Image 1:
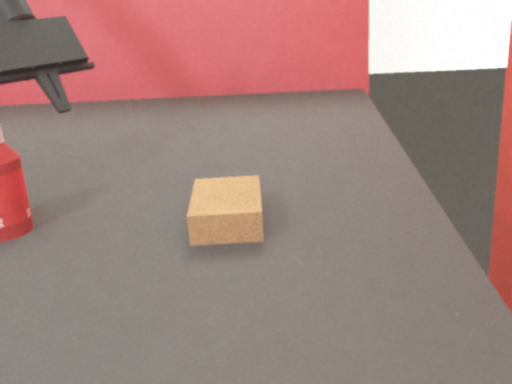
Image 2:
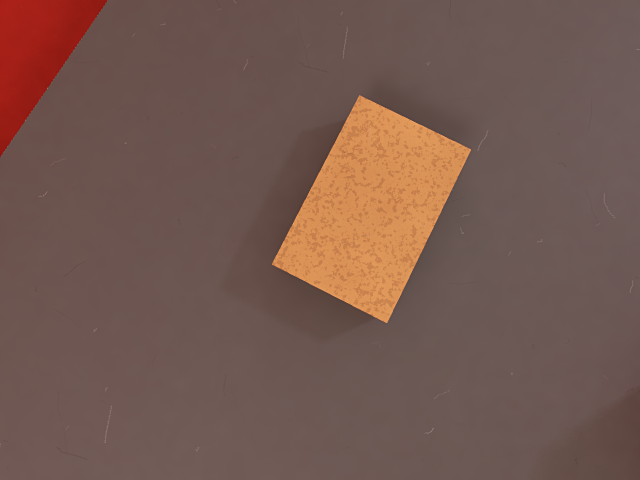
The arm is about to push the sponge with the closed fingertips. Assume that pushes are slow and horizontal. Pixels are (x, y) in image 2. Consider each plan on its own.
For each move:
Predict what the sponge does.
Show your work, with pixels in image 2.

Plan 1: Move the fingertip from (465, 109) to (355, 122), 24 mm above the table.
Center of mass: (369, 210)
Looking along the push, its line passes 50 mm right of the center of mass.
Pushing on the right turns it counterclockwise.
Answer: It slides, and turns counterclockwise by about 25° (seen from above).

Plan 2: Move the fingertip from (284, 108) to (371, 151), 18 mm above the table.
Center of mass: (369, 210)
Looking along the push, its line passes 31 mm left of the center of mass.
Pushing on the left turns it clockwise.
Answer: It slides, and turns clockwise by about 25° (seen from above).

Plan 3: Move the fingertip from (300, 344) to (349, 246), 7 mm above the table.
Center of mass: (369, 210)
Looking along the push, its line passes 1 mm left of the center of mass.
That leaves almost no lever to turn it.
Answer: It slides along with almost no turn.
